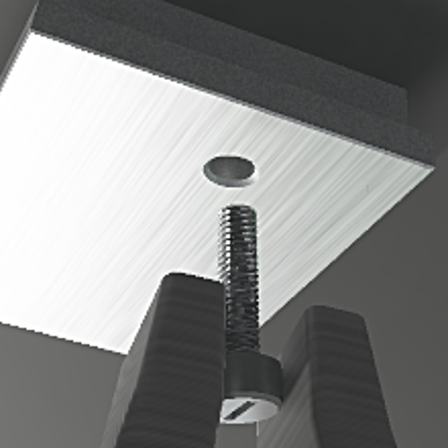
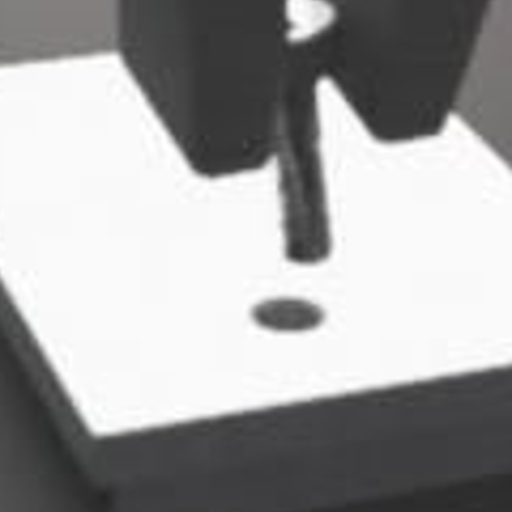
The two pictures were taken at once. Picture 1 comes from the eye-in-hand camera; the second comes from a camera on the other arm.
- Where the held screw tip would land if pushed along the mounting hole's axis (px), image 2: (305, 334)
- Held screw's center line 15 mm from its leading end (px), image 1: (238, 313)
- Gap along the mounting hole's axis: 9.8 mm
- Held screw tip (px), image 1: (237, 212)
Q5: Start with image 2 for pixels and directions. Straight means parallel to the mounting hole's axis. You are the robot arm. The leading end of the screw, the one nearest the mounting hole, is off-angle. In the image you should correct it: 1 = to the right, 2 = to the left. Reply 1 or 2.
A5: 2
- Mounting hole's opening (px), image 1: (231, 171)
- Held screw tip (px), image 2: (308, 254)
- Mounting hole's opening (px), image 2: (288, 314)
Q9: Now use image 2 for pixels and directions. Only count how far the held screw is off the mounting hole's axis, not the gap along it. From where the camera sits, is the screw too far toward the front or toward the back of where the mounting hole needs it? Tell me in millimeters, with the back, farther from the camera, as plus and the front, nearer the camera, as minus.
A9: -4.3 mm
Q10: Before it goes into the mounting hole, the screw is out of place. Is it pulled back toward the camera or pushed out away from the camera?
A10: Pulled back
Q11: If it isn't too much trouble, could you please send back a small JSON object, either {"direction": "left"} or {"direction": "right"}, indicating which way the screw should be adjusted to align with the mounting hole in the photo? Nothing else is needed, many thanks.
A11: {"direction": "left"}
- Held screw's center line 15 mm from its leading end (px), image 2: (295, 129)
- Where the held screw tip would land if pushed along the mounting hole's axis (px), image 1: (242, 156)
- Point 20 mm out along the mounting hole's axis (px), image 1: (218, 291)
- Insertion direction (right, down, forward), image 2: [-0.04, 0.88, 0.47]
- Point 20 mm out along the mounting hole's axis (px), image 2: (293, 151)
